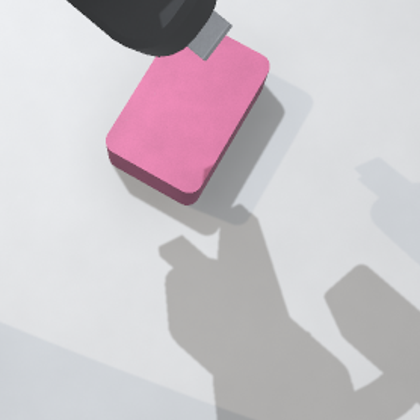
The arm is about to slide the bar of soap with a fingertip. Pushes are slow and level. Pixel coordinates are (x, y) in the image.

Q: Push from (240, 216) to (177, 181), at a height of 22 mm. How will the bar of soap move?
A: It slides, and turns clockwise by about 15° (seen from above).
